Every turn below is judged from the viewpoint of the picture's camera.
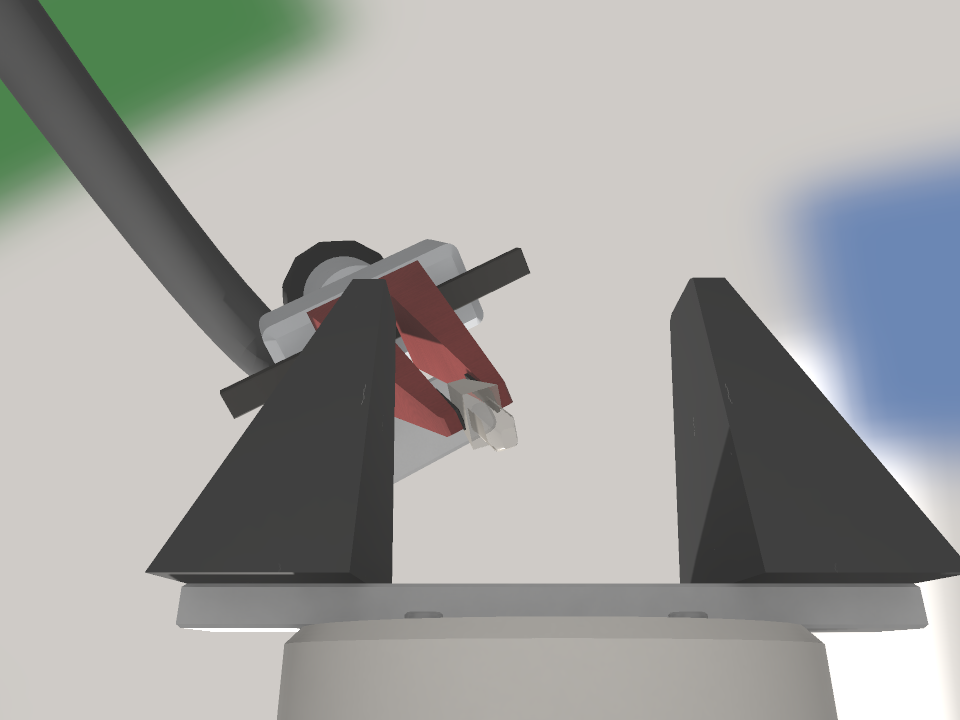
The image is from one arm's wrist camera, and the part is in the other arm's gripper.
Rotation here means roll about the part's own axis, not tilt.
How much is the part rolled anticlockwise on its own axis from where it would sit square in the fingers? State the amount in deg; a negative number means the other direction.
-12
